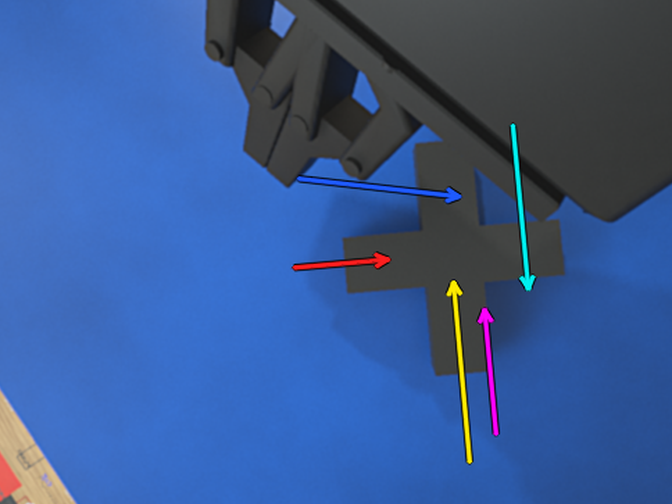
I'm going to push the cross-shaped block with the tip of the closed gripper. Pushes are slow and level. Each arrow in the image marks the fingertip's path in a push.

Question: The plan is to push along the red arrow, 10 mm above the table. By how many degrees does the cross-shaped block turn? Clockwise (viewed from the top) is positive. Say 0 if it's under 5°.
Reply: 0
